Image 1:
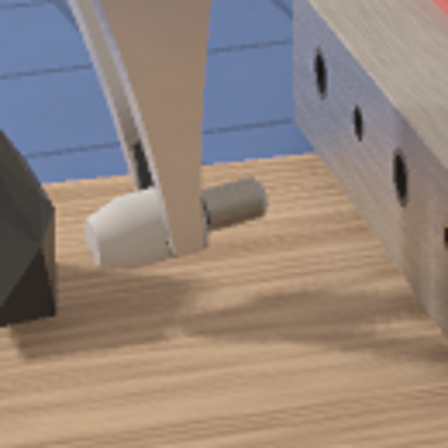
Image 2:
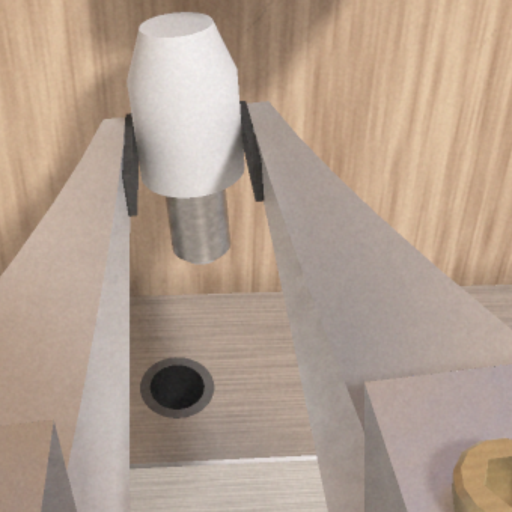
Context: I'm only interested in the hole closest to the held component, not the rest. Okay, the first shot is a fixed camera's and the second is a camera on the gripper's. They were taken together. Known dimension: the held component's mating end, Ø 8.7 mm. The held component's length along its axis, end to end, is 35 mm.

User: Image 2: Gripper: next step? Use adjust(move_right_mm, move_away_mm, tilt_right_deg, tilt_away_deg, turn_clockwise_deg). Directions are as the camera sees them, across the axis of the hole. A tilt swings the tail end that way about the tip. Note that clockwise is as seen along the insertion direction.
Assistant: adjust(-3.5, -2.5, 7, -7, 0)
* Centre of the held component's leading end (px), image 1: x=262, y=195
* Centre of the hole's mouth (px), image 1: x=400, y=177
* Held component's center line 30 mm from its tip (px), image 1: x=119, y=235
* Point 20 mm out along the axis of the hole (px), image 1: x=304, y=187
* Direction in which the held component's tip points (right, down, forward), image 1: [0.91, -0.24, 0.34]
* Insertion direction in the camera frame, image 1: [0.95, -0.09, 0.29]
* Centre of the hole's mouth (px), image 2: x=177, y=386
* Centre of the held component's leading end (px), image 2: x=202, y=252
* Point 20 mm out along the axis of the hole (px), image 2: x=178, y=300
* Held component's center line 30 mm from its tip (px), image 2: x=180, y=64
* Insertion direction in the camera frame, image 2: [-0.03, 0.83, 0.56]
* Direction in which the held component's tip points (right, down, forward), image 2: [0.09, 0.88, 0.46]
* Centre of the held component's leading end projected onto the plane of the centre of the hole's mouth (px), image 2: x=198, y=375
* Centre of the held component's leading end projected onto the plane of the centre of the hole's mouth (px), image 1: x=395, y=181
